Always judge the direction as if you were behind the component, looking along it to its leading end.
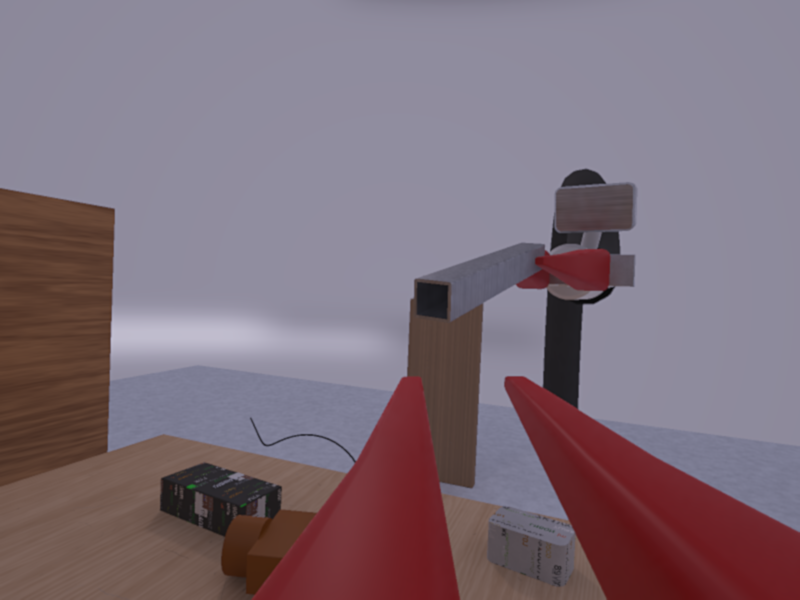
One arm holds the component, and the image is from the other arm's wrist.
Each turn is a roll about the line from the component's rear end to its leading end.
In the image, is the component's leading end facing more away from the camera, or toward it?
Toward
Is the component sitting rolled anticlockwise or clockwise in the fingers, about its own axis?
Anticlockwise
